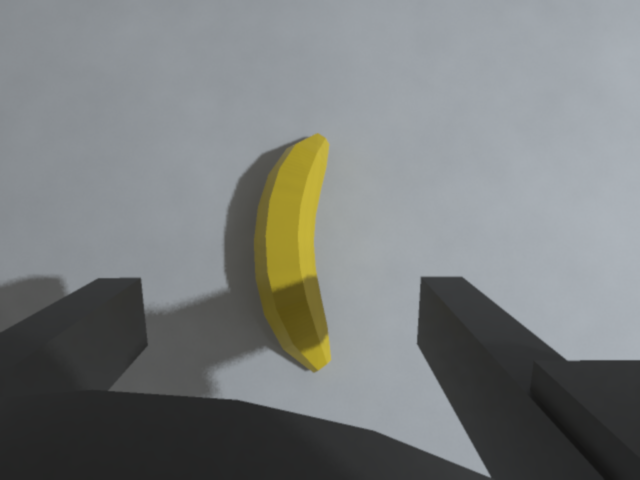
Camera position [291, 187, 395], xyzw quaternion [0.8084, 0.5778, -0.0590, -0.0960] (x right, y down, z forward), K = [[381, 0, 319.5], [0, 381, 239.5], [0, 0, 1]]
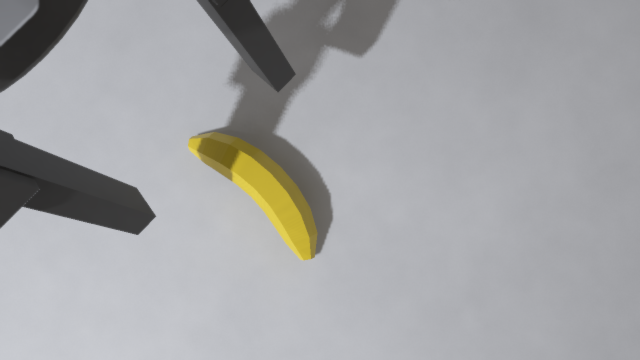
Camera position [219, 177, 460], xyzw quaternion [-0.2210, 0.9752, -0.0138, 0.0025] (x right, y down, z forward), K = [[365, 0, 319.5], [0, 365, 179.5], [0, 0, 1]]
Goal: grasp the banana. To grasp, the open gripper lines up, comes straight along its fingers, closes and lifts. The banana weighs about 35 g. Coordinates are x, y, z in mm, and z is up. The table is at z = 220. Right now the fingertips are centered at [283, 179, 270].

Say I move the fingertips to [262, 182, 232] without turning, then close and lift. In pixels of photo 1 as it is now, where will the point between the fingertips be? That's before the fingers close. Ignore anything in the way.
[280, 267]

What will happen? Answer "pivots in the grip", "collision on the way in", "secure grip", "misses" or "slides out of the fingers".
secure grip
